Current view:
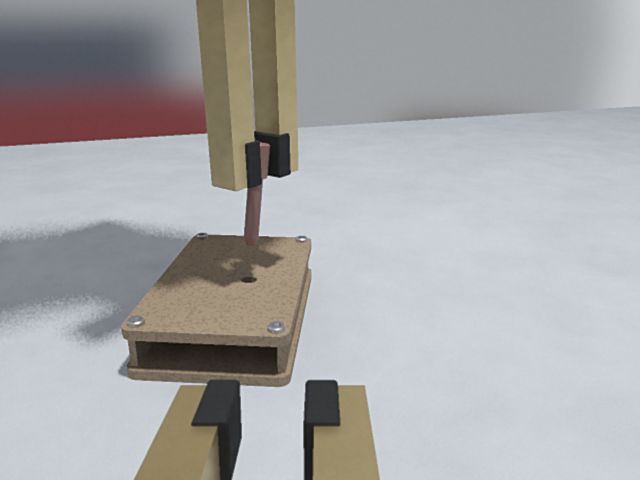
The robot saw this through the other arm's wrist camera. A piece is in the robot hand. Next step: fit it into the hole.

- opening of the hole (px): (248, 279)
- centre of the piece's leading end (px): (250, 244)
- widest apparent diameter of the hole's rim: 16 px
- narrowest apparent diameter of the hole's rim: 7 px
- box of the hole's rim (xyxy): [241, 276, 256, 282]
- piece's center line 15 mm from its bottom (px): (253, 213)
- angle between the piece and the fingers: 10°
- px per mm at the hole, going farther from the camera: 0.9
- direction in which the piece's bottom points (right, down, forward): [-0.10, 0.96, 0.26]
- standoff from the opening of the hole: 17.2 mm
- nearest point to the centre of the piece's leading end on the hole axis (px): (247, 245)
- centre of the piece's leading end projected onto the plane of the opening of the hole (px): (252, 279)
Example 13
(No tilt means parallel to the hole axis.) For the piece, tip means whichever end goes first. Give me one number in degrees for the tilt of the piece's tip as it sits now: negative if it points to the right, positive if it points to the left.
+6°
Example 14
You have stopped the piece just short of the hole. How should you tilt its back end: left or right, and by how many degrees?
Left, 6°
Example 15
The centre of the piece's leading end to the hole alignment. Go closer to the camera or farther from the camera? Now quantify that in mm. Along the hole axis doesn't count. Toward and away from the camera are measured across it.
0.3 mm closer
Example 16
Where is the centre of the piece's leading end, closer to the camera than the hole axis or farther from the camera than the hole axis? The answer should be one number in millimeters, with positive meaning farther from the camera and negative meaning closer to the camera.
0.3
